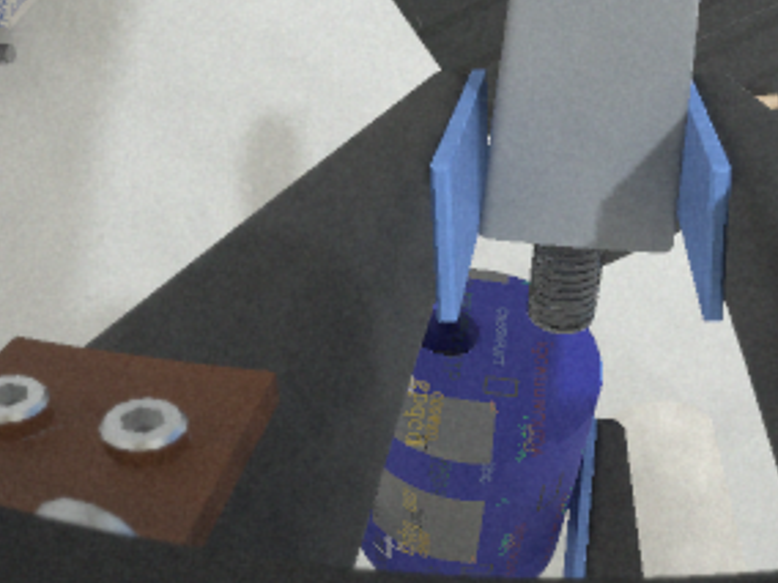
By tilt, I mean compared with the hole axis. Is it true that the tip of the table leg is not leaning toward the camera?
No
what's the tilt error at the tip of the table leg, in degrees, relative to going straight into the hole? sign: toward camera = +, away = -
+8°
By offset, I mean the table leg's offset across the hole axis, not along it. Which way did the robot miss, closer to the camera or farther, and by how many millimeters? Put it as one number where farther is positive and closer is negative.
-14.6 mm
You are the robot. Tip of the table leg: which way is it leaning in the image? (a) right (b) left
a
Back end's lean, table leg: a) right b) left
b
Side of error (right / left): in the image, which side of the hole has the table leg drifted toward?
Right
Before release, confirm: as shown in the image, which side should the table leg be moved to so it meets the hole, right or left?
Left
